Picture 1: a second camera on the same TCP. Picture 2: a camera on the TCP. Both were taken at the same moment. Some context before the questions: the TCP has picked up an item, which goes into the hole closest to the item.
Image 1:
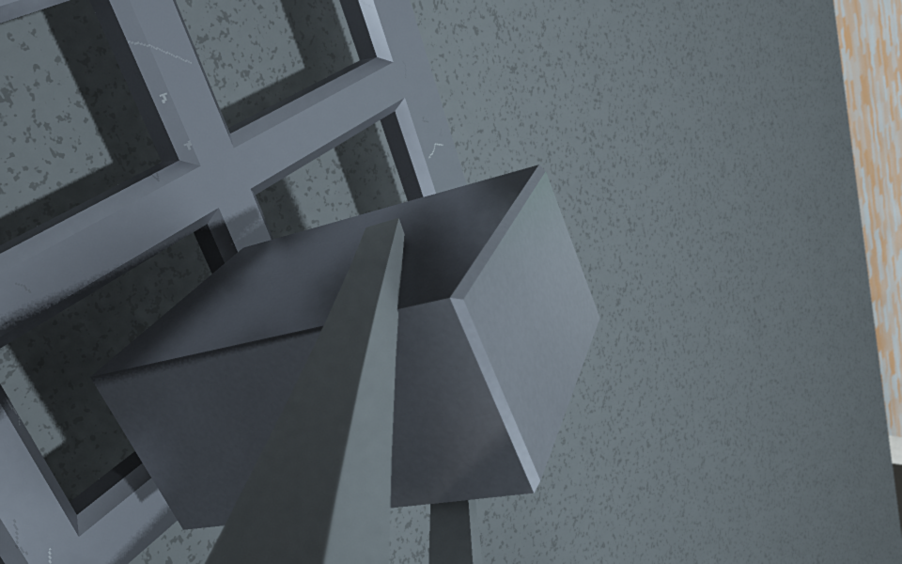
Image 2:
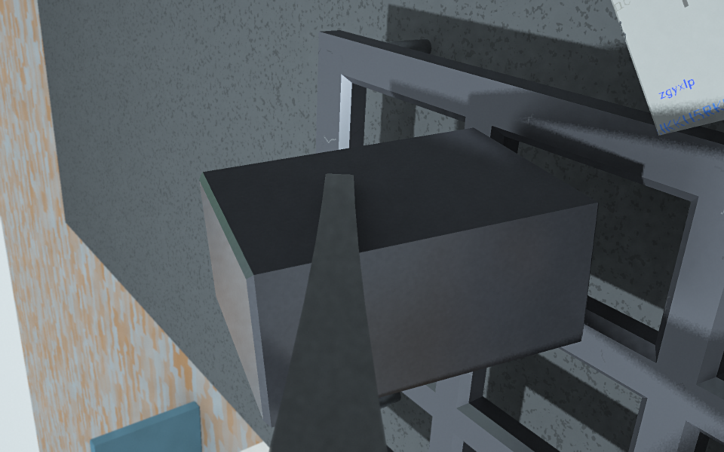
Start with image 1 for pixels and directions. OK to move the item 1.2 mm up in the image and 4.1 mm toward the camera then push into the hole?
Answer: No. Tilt the item's tail end 15 degrees down in the image and 9 degrees toward the camera, pivoting on its leading end. Then make that move, and slide it straight in.

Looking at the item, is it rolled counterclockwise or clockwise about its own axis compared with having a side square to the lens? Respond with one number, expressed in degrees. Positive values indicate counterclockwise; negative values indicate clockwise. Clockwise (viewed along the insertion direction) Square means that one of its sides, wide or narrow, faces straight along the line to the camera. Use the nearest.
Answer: 25
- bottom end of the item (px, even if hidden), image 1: (211, 377)
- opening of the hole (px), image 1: (153, 361)
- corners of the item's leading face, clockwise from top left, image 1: (93, 379), (238, 256), (300, 375), (179, 521)
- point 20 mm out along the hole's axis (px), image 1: (233, 372)
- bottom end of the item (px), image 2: (527, 224)
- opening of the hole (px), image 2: (568, 235)
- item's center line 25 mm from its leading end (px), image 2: (403, 251)
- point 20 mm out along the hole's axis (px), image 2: (495, 260)
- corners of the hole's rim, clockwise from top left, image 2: (497, 137), (684, 203), (648, 348), (481, 259)
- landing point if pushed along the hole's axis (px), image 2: (561, 214)
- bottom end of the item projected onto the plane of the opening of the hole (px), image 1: (174, 372)

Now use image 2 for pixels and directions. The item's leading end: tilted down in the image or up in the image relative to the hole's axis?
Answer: down

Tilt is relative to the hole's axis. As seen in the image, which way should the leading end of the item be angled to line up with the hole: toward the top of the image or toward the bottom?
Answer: top
